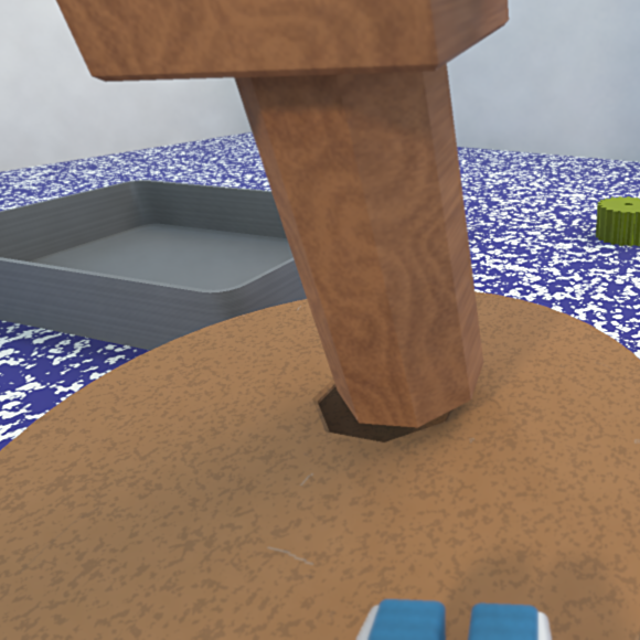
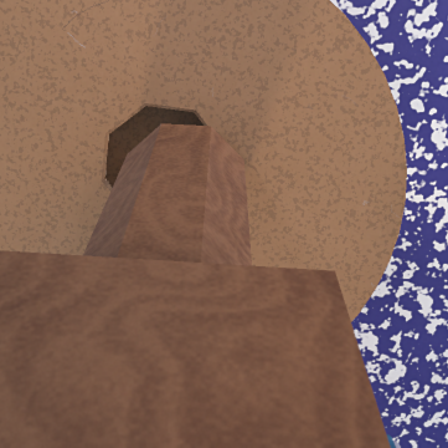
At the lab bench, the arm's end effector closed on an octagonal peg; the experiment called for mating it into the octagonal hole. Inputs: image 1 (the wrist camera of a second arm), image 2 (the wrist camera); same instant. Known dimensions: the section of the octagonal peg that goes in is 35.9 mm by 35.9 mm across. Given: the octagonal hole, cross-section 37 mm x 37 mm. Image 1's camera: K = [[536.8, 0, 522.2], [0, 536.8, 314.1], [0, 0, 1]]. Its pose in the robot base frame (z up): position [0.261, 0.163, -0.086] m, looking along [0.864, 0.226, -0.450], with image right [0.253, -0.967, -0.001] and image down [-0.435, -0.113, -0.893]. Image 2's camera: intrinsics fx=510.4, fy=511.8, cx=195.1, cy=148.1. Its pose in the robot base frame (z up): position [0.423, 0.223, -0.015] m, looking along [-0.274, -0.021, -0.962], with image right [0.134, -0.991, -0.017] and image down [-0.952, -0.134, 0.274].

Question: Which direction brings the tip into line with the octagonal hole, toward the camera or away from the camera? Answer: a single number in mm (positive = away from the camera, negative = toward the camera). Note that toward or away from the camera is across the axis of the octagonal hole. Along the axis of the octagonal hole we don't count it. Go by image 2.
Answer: -0.7
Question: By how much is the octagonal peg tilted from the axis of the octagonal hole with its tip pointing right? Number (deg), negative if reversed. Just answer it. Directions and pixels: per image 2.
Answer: 1
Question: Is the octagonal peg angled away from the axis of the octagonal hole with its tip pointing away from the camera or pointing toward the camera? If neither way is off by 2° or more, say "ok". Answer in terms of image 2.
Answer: toward
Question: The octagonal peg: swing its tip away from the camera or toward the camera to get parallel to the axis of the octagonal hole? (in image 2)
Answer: away
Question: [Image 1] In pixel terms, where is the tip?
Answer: [412, 376]
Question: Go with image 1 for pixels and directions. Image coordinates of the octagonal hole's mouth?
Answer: [391, 392]
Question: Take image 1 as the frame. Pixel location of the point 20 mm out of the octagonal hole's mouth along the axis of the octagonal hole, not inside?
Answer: [382, 329]
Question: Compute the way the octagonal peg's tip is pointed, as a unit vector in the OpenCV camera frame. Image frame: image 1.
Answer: [0.06, 0.83, 0.56]
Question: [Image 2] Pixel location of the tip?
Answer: [184, 178]
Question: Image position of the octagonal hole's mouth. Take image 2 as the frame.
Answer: [163, 165]
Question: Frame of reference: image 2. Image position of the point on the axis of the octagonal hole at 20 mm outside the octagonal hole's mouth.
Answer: [157, 186]
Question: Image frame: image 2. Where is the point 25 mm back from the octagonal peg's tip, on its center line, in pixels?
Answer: [177, 221]
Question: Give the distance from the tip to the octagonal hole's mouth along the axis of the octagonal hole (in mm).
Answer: 7.3 mm
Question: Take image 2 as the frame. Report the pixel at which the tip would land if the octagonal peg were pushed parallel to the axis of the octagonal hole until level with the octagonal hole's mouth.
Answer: [185, 171]
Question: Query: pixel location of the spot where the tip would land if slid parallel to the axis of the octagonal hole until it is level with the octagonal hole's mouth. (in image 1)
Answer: [414, 398]
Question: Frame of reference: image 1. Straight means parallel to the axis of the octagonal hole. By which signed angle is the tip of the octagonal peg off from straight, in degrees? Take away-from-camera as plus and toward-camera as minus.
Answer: +6°
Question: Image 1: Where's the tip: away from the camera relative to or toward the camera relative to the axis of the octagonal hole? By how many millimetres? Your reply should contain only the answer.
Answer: toward, 4.7 mm
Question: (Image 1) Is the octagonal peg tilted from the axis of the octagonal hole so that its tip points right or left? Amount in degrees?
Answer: right, 5°
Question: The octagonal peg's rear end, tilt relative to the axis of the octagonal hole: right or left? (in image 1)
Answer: left
